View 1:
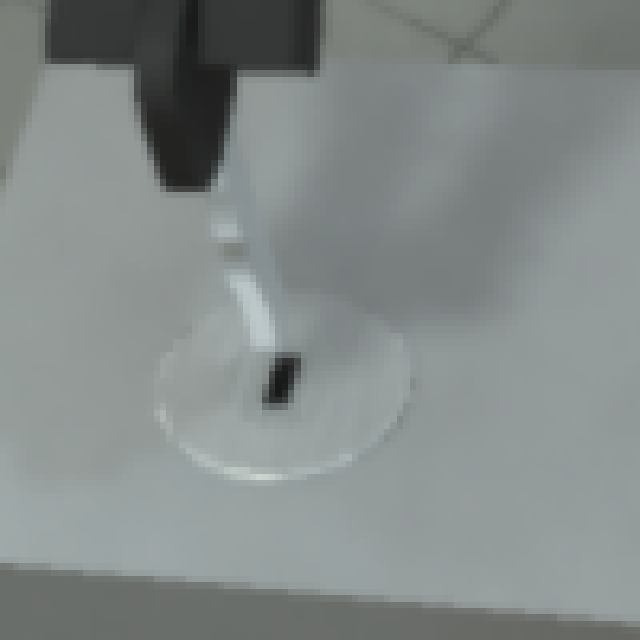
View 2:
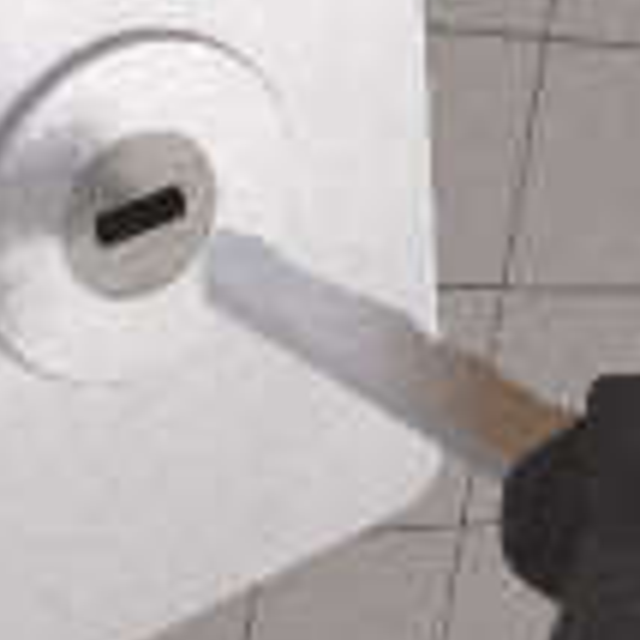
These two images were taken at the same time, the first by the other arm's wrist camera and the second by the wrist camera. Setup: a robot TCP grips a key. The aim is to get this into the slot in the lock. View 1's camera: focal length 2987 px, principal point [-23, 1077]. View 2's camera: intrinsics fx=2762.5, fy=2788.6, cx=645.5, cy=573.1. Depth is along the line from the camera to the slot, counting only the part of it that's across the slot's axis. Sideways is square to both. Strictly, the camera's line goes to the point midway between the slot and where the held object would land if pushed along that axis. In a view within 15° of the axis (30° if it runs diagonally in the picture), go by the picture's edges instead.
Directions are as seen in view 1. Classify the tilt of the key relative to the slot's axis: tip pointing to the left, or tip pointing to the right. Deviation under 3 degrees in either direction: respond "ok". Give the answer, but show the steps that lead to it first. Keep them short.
Tip at [273, 345]
30 mm back along its center line: [213, 152]
If it were straight, that would be at [249, 115]
The difference has a component of 39.5 px to the left
At about 10.73 px/mm, that's 39.5 / 10.73 = 3.7 mm
Its back end leans asin(3.7 / 30) = 7° that way, so its tip points to the right
Answer: Right

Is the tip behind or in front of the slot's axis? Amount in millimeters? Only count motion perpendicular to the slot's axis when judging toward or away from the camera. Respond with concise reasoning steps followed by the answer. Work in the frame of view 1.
View 1: tip at [273, 345], slot at [282, 380]
View 2: tip at [211, 247], slot at [140, 216]
Let g be the gap along the axis, d the offset away from view 1's camera, and s the offset to the right in view 1
s ≈ -0.5 mm
In view 1 it looks 3.6 mm out along the axis: 0.7 g + 0.72 d = 3.6
In view 2 it looks 5.2 mm out along the axis: 0.66 g - 0.31 d - 0.69 s = 5.2
Solving: g = 6.7 mm, d = -1.5 mm
Answer: In front, 1.5 mm

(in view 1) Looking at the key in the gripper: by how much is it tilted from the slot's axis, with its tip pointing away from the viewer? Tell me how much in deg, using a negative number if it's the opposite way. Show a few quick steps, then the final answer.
Tip at [273, 345]
30 mm back along its center line: [213, 152]
If it were straight, that would be at [249, 115]
The difference has a component of 28.1 px toward the viewer
At about 7.35 px/mm, that's 28.1 / 7.35 = 3.8 mm
Its back end leans asin(3.8 / 30) = 7° that way, so its tip points away from the viewer
Answer: 7
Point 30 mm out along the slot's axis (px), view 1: [259, 158]
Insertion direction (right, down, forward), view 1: [0.16, 0.51, 0.84]
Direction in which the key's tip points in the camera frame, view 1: [0.27, 0.39, 0.88]
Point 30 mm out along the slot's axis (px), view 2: [397, 400]
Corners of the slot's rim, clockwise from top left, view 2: [93, 216], [182, 180], [186, 215], [98, 251]
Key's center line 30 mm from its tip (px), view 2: [532, 439]
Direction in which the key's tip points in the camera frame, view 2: [-0.77, -0.46, 0.45]
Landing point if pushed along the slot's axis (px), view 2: [158, 210]
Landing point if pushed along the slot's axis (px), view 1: [277, 390]
